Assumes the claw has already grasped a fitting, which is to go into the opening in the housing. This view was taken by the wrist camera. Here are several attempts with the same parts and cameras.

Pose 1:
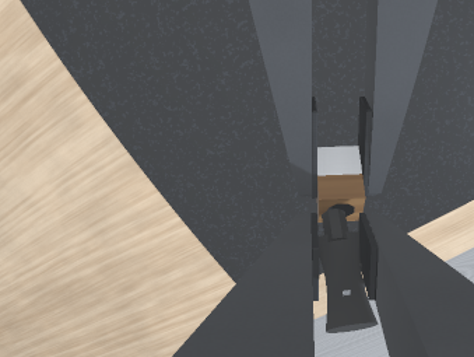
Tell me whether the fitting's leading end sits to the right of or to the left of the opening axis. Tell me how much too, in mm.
left, 3.0 mm
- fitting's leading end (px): (333, 215)

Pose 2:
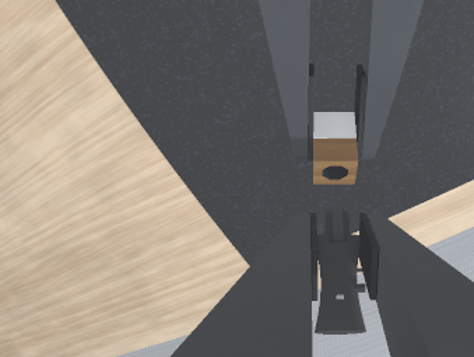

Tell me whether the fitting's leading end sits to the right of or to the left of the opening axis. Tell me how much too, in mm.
0.0 mm

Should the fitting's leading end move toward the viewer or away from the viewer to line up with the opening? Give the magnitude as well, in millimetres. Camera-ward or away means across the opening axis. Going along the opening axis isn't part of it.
0.0 mm
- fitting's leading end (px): (336, 214)

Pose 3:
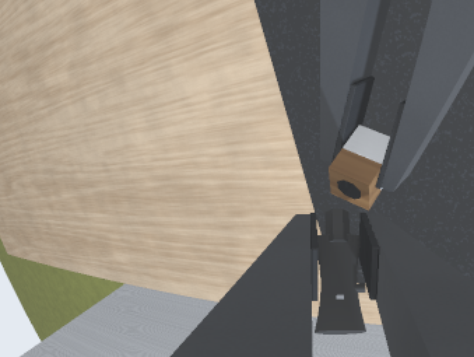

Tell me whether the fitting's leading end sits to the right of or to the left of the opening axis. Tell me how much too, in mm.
right, 1.1 mm

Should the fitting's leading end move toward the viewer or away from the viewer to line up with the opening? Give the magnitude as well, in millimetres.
toward, 3.4 mm
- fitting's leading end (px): (336, 214)

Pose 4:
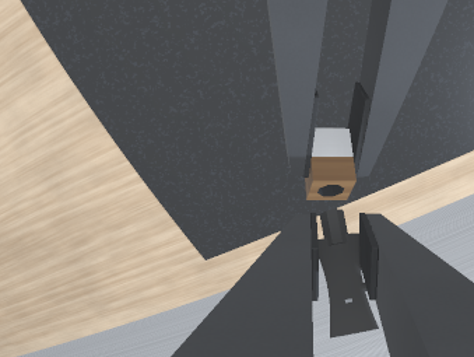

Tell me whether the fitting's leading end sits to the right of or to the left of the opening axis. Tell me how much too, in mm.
left, 0.6 mm

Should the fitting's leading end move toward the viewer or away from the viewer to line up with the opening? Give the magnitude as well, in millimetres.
away, 7.0 mm
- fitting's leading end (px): (331, 213)

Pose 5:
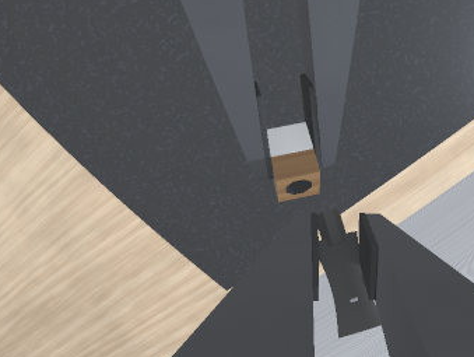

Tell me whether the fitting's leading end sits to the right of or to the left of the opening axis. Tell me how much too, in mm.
right, 7.5 mm

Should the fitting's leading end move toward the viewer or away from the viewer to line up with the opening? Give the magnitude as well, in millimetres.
away, 1.8 mm
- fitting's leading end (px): (326, 213)

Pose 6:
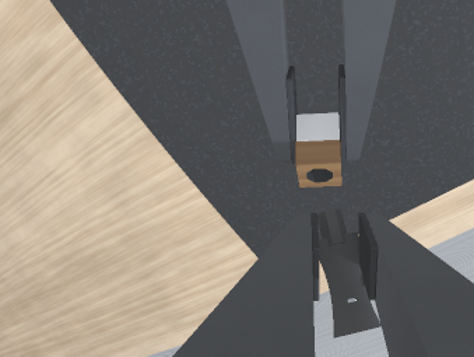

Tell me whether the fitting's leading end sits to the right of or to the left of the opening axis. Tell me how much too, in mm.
right, 3.1 mm

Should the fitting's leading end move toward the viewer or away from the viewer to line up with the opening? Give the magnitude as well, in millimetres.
away, 0.2 mm
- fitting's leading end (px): (328, 213)

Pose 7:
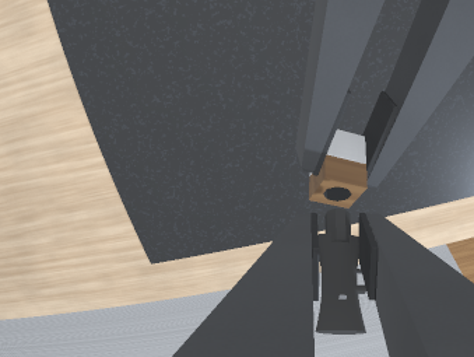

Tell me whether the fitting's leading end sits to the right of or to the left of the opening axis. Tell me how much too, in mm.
left, 0.1 mm

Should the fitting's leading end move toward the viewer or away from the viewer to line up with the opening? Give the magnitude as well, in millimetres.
toward, 1.7 mm
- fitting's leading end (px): (337, 214)
